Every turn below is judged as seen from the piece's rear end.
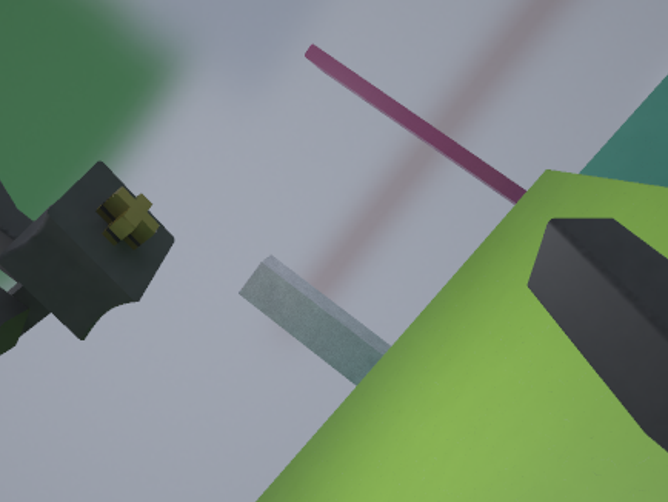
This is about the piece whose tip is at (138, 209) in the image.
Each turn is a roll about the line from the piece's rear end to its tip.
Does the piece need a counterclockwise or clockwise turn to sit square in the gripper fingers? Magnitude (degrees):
15 deg counterclockwise
